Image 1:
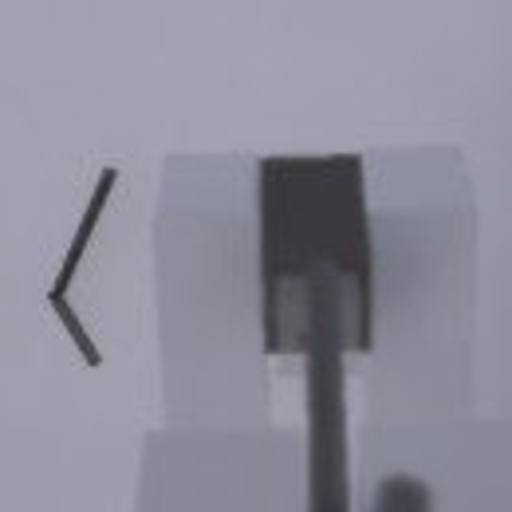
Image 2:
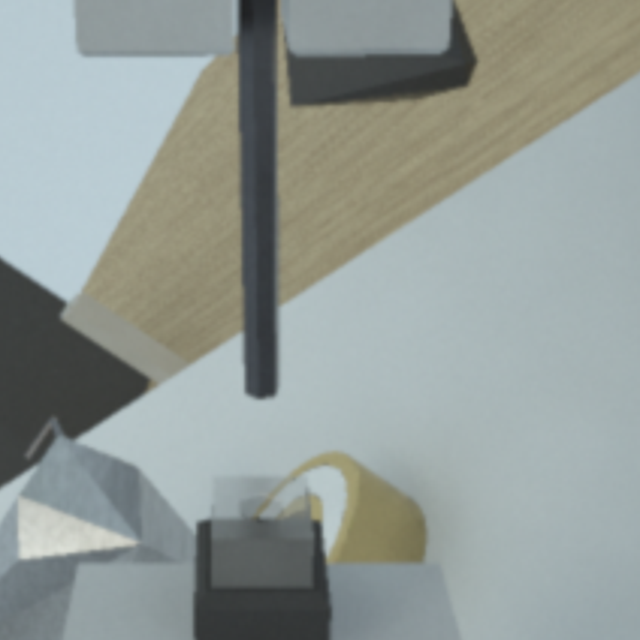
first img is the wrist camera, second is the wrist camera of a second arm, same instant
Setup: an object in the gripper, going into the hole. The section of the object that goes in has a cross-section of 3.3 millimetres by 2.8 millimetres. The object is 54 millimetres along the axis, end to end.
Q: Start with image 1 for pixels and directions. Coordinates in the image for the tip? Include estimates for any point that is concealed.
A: (321, 271)

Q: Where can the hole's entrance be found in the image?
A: (319, 340)

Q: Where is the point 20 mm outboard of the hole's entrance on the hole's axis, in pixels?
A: (326, 478)

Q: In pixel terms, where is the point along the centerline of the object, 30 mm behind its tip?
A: (328, 485)

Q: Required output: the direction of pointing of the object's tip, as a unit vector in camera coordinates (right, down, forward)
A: [0.01, -0.43, 0.90]

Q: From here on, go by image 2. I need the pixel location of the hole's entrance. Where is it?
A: (261, 506)

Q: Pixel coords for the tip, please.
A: (261, 392)

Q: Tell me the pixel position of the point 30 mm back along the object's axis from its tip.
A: (257, 55)

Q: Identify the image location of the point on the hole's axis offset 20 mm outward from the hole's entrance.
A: (262, 287)

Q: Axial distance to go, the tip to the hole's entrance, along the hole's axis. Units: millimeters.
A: 4 mm

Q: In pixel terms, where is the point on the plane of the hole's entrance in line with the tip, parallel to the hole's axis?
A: (261, 434)

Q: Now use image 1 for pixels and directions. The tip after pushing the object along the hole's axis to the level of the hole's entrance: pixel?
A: (319, 244)

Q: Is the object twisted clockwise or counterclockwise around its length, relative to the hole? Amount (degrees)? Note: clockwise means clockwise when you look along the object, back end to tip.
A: Can't tell exactly from this view: somewhere between 29° clockwise and 1° counterclockwise. I'd look again from closer, or from another side.

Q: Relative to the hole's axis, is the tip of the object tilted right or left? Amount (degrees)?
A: right, 1°

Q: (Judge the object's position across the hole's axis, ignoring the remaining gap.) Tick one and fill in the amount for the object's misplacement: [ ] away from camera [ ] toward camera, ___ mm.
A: Toward camera, 11 mm
